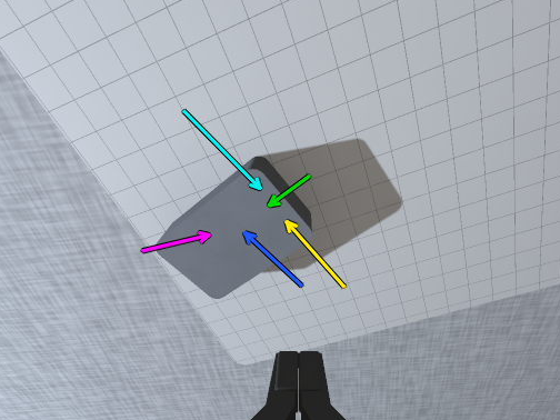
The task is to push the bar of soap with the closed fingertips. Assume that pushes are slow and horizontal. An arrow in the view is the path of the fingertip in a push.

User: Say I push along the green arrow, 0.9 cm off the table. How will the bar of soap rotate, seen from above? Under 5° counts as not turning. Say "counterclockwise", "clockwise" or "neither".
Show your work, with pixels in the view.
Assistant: The push goes from (308, 176) to (269, 205).
In the view, it goes mostly left.
The center of mass is at (236, 232).
The push's line passes through the center of mass.
Pushing left, through the center of mass, slides it with almost no turn.
Answer: neither
